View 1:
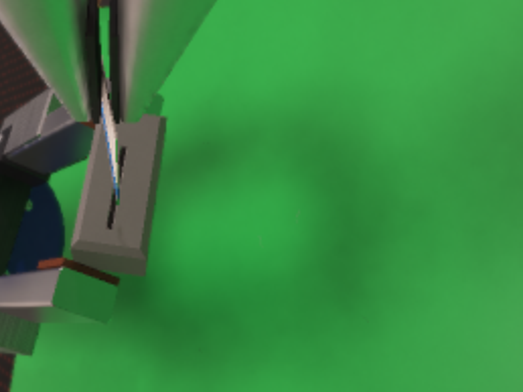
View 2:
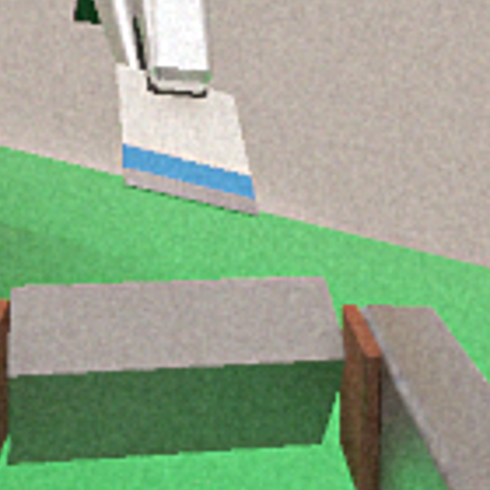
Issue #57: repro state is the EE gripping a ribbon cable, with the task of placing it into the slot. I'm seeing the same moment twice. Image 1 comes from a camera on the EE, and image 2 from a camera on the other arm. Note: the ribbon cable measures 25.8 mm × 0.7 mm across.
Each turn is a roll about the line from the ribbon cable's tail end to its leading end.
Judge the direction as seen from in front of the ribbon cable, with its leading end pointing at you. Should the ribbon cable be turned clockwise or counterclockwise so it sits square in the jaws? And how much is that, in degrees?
counterclockwise, 11°

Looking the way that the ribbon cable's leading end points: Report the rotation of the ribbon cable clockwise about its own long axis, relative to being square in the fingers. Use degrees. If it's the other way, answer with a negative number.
-11

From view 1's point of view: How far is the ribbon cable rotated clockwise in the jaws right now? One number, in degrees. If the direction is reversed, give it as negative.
-11
